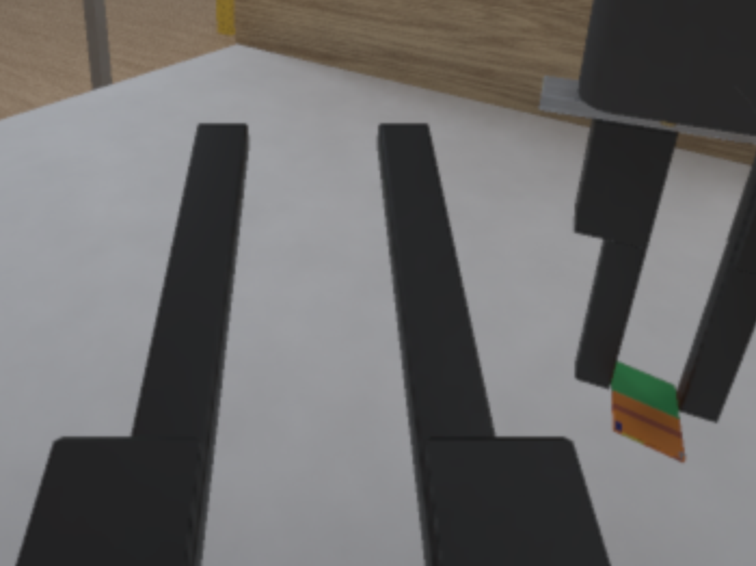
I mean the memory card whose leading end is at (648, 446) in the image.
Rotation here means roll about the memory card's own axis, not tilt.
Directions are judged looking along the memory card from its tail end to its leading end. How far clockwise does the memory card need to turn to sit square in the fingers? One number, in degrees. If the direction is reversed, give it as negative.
10
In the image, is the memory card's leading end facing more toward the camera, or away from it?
toward
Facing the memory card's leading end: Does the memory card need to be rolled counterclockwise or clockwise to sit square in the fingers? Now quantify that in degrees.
counterclockwise, 10 degrees
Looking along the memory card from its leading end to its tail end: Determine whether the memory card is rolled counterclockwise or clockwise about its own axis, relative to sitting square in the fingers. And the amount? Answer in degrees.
clockwise, 10 degrees
